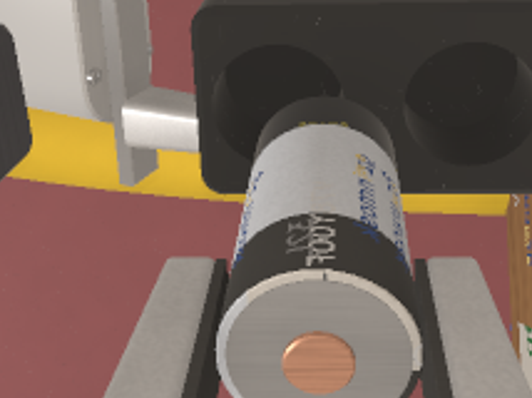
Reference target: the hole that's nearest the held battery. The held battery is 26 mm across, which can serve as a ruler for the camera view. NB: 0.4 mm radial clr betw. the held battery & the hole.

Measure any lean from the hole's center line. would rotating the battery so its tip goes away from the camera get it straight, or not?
yes
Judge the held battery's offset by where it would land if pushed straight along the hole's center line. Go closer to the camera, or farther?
Closer.
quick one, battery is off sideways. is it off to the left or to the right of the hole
to the right
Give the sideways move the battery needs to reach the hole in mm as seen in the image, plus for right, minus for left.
-9.9 mm
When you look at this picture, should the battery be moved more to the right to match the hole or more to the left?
left
